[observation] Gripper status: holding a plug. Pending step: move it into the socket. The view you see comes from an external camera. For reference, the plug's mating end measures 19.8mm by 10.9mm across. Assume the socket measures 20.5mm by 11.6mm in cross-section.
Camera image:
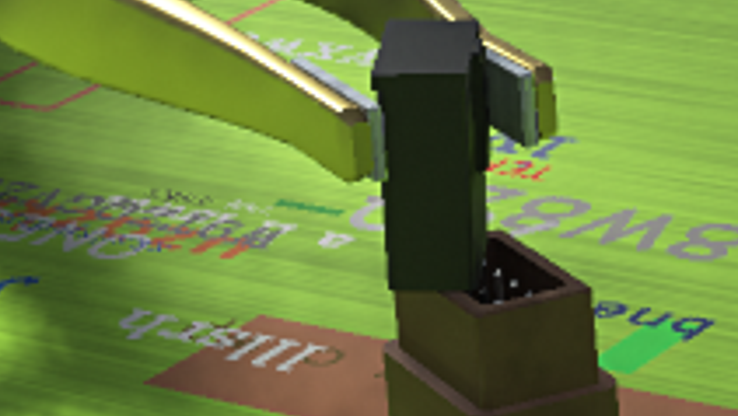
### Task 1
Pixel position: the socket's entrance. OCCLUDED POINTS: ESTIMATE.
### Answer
(489, 270)
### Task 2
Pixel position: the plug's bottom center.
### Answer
(439, 263)
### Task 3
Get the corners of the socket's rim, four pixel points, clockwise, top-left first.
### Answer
(410, 254), (494, 235), (570, 285), (483, 306)
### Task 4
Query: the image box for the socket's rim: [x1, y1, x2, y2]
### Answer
[410, 235, 570, 306]
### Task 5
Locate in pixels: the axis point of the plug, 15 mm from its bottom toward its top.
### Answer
(432, 147)
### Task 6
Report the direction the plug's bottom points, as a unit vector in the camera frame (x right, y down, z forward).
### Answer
[0.09, 0.97, 0.21]
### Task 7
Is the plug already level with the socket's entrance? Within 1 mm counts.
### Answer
yes
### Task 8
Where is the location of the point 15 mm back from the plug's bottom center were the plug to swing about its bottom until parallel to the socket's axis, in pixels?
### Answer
(428, 147)
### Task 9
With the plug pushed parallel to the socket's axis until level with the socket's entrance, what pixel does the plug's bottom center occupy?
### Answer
(439, 265)
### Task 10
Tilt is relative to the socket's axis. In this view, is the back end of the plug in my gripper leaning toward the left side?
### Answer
No
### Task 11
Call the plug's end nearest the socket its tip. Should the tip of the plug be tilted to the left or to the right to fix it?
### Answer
The tip should be tilted to the right.
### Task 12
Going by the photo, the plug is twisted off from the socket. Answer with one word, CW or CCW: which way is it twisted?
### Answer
CW
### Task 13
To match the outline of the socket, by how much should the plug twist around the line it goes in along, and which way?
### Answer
Anticlockwise, 30°.
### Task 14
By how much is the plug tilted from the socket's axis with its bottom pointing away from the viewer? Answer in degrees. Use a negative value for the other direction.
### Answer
0
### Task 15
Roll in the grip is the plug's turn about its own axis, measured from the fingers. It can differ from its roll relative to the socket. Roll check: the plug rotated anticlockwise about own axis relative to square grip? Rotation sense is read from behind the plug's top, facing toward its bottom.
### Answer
no
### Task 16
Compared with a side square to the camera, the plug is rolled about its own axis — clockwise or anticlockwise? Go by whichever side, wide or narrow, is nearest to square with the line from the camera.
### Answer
clockwise
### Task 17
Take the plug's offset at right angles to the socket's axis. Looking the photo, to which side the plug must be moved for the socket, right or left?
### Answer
Right
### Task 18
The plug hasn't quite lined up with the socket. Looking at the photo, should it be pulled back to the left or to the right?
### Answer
It should be pulled back to the right.
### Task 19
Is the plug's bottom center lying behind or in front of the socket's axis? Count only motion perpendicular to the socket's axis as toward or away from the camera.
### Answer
behind
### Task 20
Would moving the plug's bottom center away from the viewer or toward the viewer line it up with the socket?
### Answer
toward
